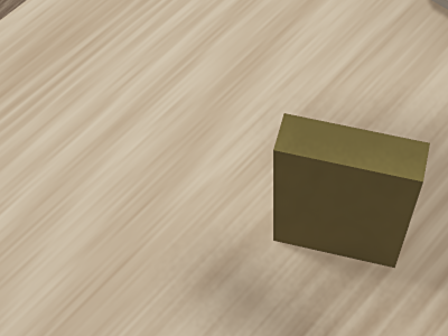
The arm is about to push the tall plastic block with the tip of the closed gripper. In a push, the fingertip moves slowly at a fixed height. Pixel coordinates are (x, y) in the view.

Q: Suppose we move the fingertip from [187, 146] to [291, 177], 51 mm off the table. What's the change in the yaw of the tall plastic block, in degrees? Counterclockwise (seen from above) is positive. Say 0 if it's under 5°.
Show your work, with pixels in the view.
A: In the view, it goes mostly right.
The center of mass is at [343, 196].
The push's line passes through the center of mass.
Pushing right, through the center of mass, slides it with almost no turn.
Answer: 0
